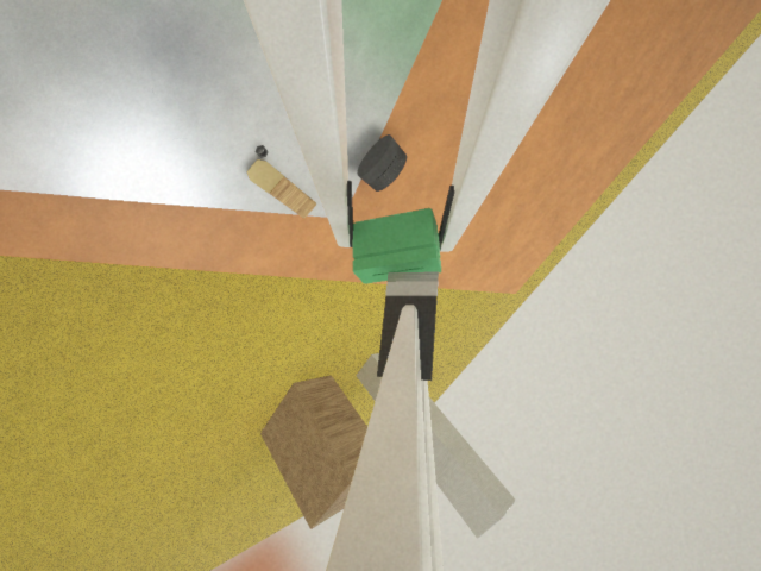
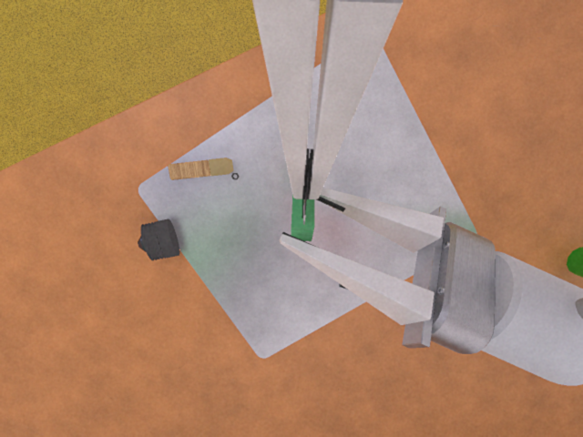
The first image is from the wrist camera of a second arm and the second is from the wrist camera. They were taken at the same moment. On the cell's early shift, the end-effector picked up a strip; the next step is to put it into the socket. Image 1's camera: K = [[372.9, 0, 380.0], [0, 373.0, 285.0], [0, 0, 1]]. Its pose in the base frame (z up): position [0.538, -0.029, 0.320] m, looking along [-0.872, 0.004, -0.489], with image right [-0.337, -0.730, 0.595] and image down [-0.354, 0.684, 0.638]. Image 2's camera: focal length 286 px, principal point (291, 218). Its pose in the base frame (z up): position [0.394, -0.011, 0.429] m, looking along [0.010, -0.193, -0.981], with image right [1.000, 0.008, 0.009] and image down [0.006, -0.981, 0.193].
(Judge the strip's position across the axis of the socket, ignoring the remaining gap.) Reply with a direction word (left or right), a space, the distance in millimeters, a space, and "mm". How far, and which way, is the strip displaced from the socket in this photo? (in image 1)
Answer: right 6 mm

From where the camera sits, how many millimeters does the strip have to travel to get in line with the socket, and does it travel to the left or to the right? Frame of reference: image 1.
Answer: 6 mm, to the left

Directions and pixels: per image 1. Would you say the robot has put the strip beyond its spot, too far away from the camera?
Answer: No

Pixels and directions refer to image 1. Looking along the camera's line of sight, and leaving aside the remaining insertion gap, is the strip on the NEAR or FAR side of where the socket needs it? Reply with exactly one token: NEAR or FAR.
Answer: NEAR

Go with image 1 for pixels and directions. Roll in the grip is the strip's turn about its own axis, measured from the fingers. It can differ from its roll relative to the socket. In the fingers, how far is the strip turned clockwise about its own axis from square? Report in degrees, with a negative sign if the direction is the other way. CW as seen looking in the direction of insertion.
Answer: 0.0

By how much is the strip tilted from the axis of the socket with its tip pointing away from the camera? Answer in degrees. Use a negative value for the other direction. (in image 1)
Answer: -1.8

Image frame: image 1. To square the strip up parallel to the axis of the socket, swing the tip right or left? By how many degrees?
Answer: 8.0° left

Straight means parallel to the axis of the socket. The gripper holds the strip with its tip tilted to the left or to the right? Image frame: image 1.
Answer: The tip is tilted to the right.

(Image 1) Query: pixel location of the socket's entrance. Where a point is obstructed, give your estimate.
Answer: (397, 271)

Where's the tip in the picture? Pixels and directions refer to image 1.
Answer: (412, 272)

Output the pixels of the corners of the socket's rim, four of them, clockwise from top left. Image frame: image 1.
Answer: (372, 275), (422, 267), (423, 268), (373, 276)

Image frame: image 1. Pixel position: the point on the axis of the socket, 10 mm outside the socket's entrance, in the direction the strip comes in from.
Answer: (398, 294)

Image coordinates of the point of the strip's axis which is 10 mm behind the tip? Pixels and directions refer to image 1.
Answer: (410, 295)

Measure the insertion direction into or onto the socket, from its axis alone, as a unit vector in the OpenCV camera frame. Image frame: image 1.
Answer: [-0.03, -0.92, 0.38]

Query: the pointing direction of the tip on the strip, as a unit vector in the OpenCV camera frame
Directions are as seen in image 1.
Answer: [0.11, -0.93, 0.34]

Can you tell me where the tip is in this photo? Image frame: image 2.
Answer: (304, 210)

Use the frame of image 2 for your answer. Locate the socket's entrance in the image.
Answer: (303, 203)

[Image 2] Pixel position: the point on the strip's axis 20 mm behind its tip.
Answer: (306, 190)

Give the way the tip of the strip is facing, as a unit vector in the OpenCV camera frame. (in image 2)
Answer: [-0.02, 0.57, 0.82]

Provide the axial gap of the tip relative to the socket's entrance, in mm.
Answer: 2

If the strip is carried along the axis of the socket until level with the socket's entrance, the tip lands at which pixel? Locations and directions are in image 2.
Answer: (304, 212)

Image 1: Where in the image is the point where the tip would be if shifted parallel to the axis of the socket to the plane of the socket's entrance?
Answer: (412, 269)
